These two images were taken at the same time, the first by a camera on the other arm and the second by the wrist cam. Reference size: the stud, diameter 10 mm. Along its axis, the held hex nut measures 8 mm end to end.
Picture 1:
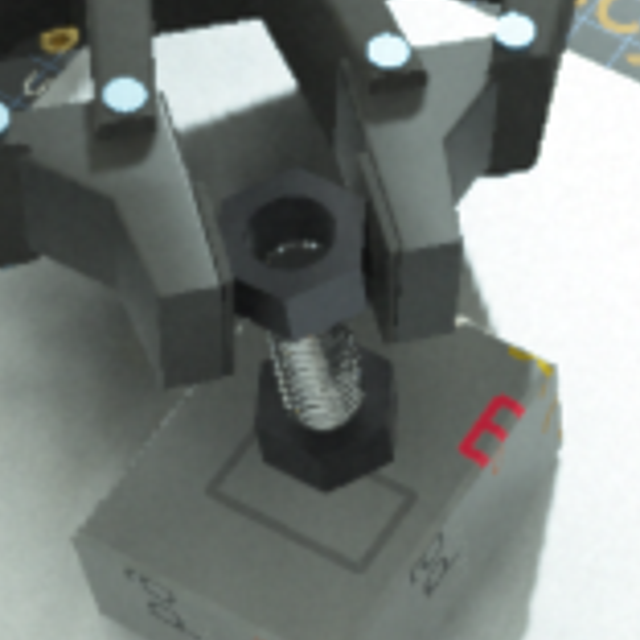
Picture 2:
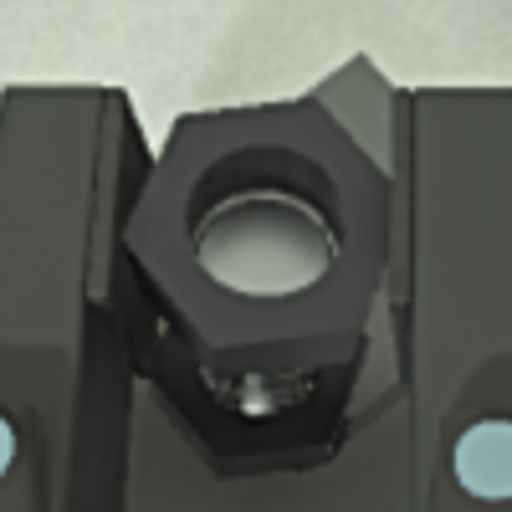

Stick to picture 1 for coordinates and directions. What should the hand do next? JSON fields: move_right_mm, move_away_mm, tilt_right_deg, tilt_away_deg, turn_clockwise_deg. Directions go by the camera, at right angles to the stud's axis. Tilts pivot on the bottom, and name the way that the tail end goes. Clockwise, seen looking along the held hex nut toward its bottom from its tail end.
{"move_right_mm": 0.0, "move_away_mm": 0.0, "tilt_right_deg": 0, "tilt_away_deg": 0, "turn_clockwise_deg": 0}
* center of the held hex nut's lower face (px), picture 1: [300, 277]
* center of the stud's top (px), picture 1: [299, 278]
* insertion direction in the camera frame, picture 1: [0.00, 0.54, 0.84]
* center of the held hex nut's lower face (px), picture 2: [263, 261]
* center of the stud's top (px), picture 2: [263, 262]
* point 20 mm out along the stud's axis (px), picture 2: [270, 152]
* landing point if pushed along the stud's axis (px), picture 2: [263, 262]
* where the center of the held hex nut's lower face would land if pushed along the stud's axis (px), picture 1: [300, 278]
